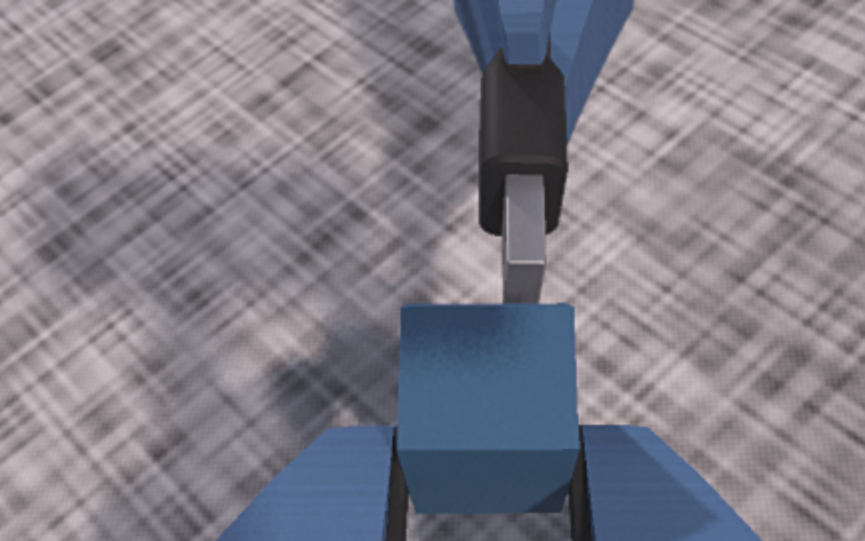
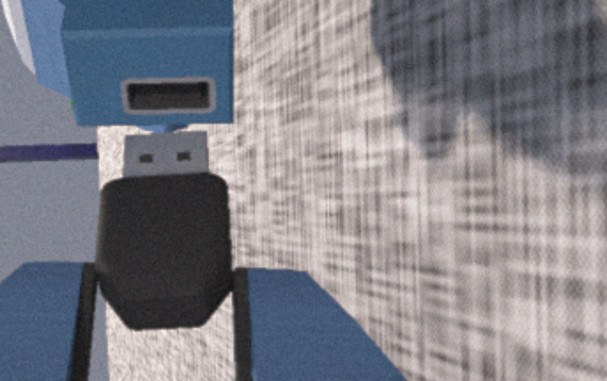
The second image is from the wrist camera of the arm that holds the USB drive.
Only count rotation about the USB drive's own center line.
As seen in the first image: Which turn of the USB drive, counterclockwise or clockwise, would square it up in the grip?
counterclockwise

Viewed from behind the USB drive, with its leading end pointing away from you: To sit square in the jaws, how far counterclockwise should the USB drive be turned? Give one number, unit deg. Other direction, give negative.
-7

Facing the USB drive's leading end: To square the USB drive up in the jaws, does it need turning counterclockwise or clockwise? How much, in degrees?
counterclockwise, 7°

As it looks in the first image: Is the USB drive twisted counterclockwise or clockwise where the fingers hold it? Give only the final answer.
clockwise
